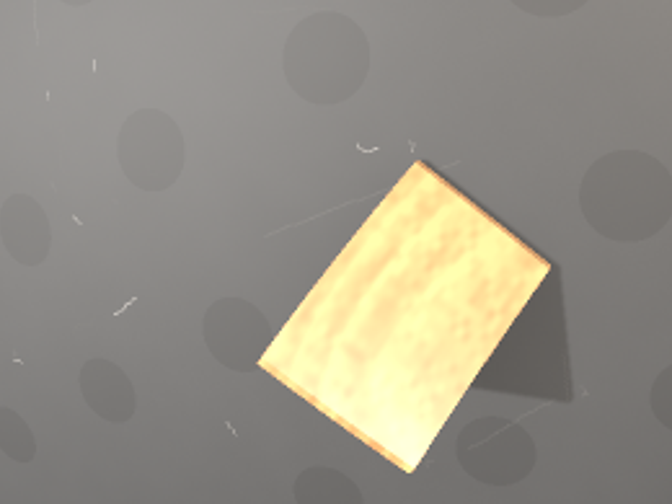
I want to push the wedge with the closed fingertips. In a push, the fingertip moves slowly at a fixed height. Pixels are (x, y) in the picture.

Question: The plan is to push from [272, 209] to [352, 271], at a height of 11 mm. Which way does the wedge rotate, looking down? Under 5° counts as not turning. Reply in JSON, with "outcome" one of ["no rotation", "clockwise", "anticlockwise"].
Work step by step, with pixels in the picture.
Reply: In the picture, it goes mostly right.
The center of mass is at [403, 318]. Projected to the push's height, it's at [407, 312].
The push's line passes through the center of mass.
Pushing right, through the center of mass, slides it with almost no turn.
Answer: {"outcome": "no rotation"}
